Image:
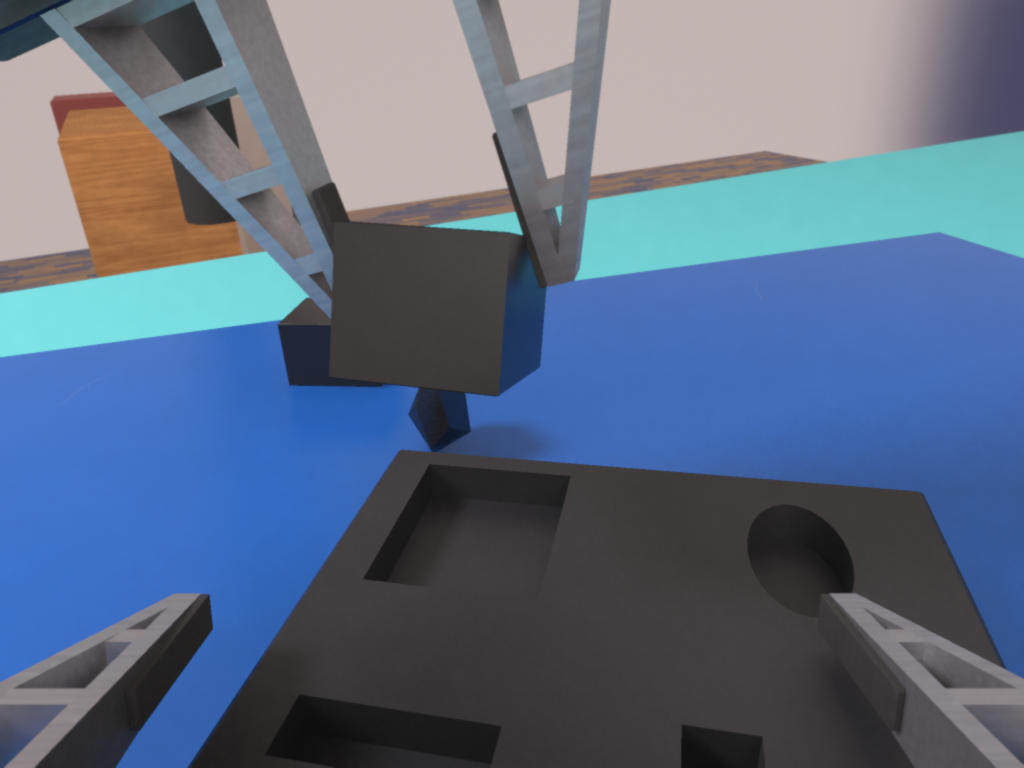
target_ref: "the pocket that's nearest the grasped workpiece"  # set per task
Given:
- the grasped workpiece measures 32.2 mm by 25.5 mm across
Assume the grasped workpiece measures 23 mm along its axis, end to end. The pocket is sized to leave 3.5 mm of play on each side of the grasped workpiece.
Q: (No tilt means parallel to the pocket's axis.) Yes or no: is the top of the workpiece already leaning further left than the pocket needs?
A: no

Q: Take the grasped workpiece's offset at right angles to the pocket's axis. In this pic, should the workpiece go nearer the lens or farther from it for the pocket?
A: Farther

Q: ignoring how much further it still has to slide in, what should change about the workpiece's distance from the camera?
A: make it farther

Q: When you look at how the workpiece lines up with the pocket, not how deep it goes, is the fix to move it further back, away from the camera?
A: Yes

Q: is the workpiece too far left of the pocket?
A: yes

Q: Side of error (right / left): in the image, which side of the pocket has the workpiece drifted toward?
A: Left

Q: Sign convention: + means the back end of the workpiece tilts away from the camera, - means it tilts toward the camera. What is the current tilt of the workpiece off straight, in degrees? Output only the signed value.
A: +16
